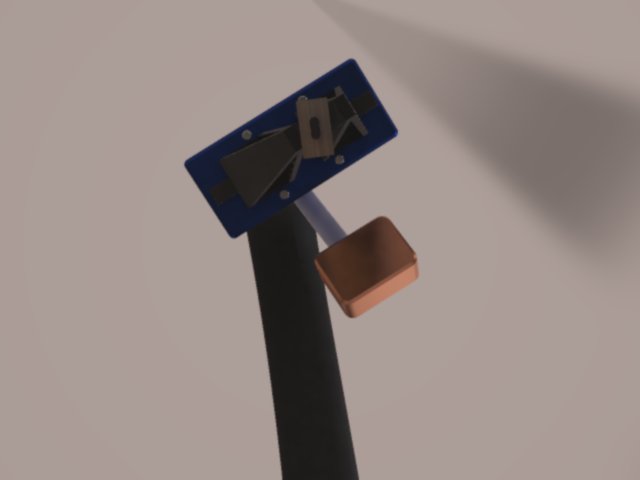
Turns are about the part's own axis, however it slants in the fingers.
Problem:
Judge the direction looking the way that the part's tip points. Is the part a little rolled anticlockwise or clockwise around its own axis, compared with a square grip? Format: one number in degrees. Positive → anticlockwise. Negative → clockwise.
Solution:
24

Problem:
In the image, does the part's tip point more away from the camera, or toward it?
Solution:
toward

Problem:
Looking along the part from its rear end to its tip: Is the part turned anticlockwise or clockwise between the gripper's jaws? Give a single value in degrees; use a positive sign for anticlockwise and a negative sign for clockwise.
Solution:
24
